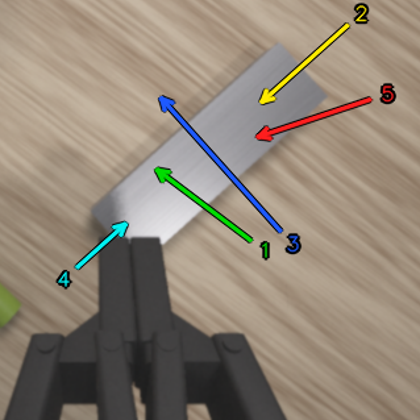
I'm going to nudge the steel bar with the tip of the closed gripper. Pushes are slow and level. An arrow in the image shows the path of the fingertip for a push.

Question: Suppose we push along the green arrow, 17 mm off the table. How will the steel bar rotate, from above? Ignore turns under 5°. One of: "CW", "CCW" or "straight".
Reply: CW
